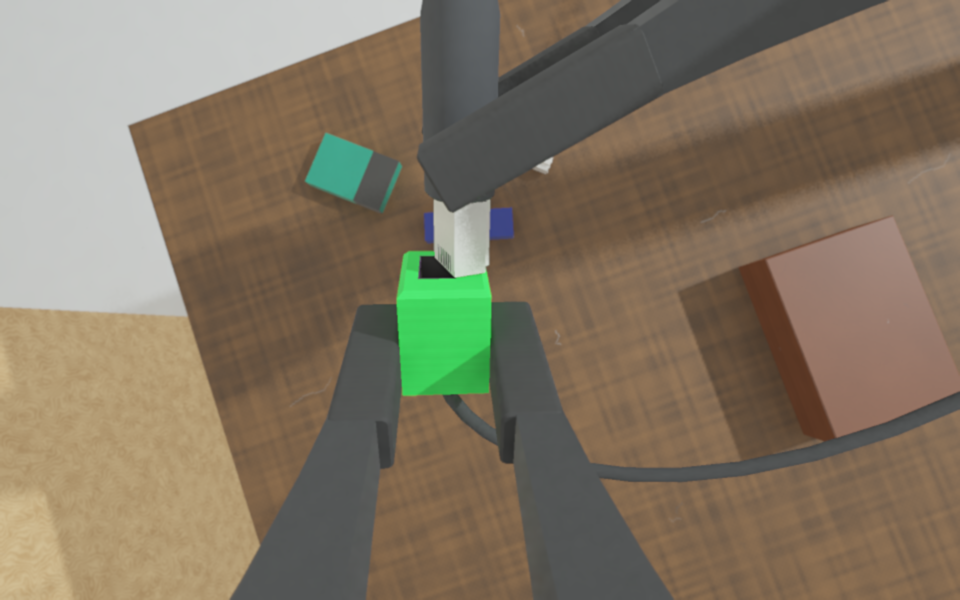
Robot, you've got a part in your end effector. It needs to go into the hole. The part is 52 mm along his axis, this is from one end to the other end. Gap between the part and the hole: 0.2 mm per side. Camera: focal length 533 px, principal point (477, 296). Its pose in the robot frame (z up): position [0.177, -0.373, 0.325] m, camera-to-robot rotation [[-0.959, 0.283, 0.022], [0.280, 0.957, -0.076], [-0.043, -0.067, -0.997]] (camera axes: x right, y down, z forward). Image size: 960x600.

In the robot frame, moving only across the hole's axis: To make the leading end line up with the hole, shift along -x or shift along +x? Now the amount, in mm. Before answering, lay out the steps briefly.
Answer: Move right ≈ -4.6 mm, along [-0.96, 0.26, -0.09]
Move farther from the camera ≈ 0.0 mm, along [-0.05, -0.51, -0.86]
x: -4.6 × -0.96 + 0.0 × -0.05 = 4.4 mm
So: +x, 4.4 mm
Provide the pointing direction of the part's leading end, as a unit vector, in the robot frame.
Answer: [0.28, 0.82, -0.49]
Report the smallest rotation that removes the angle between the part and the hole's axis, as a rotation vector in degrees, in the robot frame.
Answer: [-1, 0, 0]
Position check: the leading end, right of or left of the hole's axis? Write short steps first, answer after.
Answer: Leading end at (459, 265), hole at (437, 266)
Gap along the axis ≈ 0.2 mm
Pushed straight in, it lands at (459, 266)
Its miss has a component of 22.1 px right
Scale that way ≈ 4.81 px/mm
Offset = 22.1 / 4.81 = 4.6 mm
So: right
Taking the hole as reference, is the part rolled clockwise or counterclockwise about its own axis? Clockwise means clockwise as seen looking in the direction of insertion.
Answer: counterclockwise
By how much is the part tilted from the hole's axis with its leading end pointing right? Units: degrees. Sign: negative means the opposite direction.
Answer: 0
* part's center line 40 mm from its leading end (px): (459, 54)
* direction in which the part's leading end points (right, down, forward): [-0.02, 0.90, 0.43]
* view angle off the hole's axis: 67 degrees
